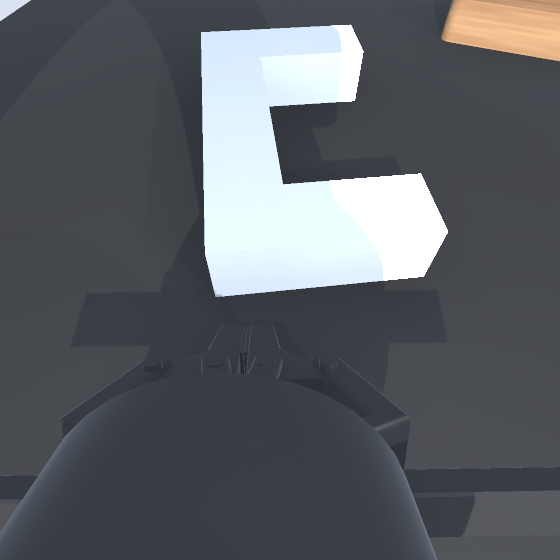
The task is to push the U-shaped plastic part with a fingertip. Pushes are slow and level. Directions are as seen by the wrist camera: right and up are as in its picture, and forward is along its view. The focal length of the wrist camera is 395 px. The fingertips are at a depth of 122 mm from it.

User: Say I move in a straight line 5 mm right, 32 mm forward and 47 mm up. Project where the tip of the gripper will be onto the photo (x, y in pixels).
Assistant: [266, 215]

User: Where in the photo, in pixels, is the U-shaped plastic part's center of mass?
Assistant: [275, 137]

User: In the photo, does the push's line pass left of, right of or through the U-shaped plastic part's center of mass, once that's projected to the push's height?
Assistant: Through it

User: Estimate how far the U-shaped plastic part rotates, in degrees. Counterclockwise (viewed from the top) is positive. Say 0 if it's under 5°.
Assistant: 0
